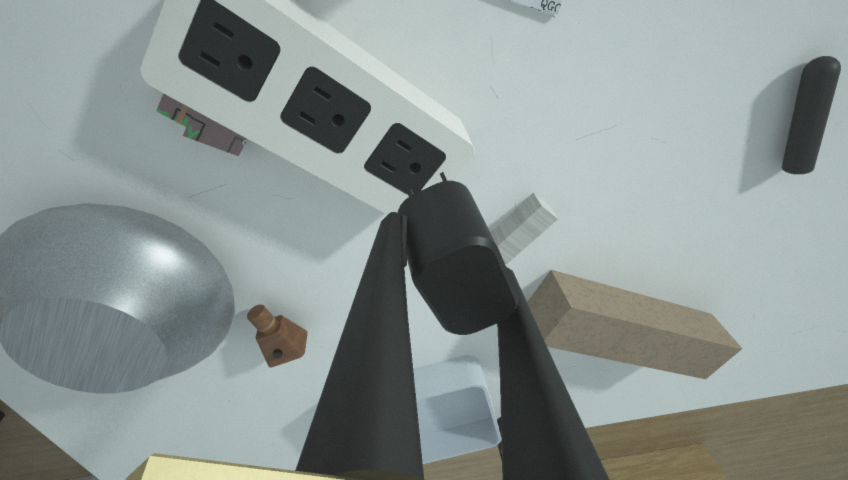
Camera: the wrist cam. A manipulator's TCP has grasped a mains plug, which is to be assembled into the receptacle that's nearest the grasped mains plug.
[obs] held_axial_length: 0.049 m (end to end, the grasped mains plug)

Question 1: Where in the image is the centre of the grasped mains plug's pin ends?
[433, 197]
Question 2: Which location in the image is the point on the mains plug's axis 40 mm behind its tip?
[462, 273]
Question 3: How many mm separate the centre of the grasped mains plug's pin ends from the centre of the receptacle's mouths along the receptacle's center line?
49 mm
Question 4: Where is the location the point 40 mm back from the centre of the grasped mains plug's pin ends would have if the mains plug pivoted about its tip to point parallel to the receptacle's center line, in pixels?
[451, 268]
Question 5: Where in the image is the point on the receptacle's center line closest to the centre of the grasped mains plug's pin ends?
[415, 220]
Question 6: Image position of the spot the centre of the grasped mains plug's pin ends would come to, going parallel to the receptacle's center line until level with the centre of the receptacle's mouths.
[419, 141]
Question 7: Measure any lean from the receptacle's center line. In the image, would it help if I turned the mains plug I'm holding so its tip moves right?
Yes
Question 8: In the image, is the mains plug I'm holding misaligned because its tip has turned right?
No
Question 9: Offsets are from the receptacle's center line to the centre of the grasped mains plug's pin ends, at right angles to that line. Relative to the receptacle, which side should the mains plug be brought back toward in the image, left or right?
Left
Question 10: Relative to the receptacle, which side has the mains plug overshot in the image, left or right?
Right
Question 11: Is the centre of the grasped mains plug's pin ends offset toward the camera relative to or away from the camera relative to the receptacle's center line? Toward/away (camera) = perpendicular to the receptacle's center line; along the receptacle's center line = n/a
Toward
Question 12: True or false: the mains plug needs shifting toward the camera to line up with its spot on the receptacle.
False
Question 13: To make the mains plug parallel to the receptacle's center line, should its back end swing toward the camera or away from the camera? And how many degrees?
Toward, 4°
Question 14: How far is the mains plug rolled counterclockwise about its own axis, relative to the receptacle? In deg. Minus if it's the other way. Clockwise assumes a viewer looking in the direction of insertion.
-30
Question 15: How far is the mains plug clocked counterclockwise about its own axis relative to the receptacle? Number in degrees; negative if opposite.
-30
